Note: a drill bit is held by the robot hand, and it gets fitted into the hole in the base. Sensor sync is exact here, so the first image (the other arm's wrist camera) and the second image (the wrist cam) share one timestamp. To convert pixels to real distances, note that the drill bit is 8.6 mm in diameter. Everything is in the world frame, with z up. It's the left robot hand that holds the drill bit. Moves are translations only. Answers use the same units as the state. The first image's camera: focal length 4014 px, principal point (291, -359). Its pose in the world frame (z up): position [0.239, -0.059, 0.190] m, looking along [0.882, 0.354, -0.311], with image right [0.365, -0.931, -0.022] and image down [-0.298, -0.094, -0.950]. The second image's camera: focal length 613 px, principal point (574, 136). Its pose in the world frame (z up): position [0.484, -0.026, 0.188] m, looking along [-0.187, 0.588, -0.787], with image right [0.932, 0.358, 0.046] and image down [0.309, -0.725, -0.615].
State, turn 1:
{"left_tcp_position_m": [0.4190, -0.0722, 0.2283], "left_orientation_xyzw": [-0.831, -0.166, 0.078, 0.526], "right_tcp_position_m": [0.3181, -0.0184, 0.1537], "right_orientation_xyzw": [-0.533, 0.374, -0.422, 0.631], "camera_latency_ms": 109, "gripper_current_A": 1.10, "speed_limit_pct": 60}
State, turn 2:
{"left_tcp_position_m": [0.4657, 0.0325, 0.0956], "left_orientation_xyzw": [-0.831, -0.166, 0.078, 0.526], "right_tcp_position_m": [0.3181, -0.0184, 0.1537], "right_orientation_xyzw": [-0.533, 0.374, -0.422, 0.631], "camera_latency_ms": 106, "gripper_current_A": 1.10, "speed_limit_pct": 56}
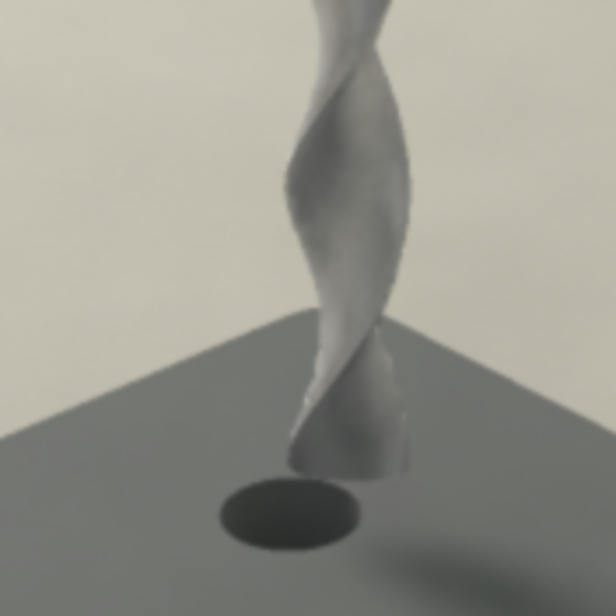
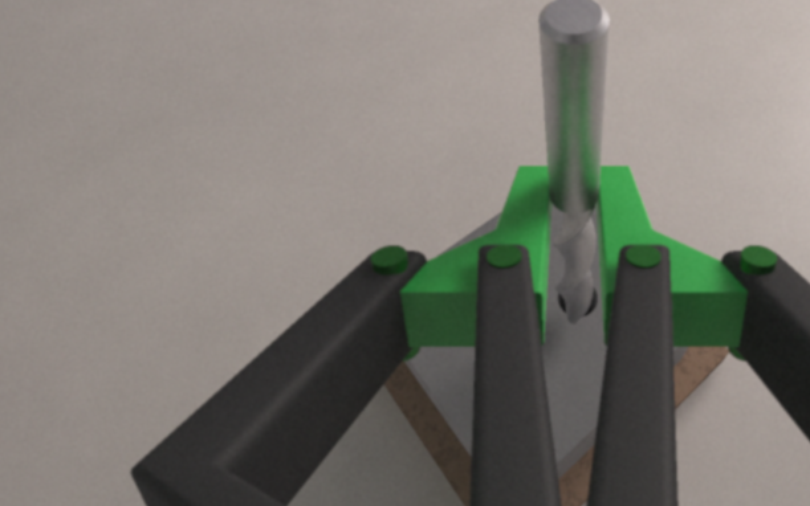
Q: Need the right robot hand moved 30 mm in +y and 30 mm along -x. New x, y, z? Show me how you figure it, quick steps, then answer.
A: Now at [0.3181, -0.0184, 0.1537]
Move by [-0.0300, 0.0300, 0.0000]
x: 0.3181 - 0.0300 = 0.2881
y: -0.0184 + 0.0300 = 0.0116
z: 0.1537 + 0.0000 = 0.1537
=> [0.2881, 0.0116, 0.1537]
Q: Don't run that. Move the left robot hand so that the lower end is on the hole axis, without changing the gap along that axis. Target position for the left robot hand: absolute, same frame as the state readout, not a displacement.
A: [0.4653, 0.0368, 0.0956]
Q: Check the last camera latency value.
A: 106 ms
